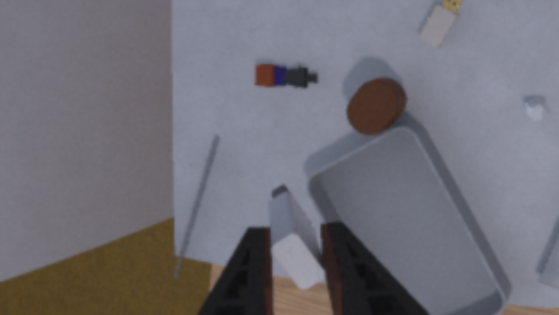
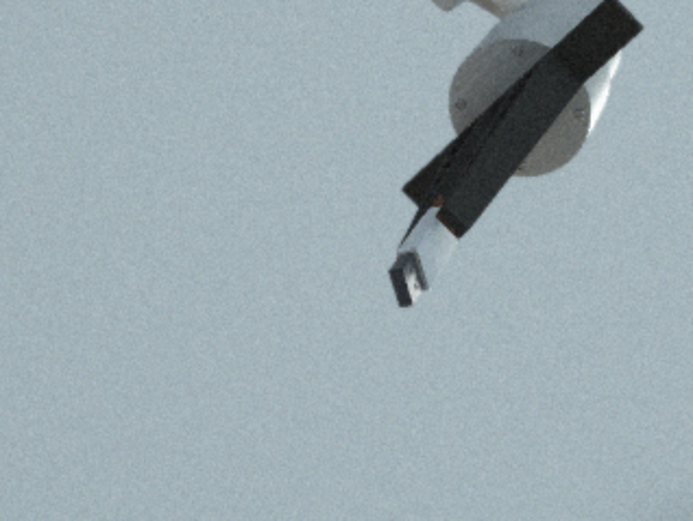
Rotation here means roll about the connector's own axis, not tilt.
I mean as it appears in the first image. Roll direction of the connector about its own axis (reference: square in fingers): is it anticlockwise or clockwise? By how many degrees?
anticlockwise, 30 degrees
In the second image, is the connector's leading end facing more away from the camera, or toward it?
toward
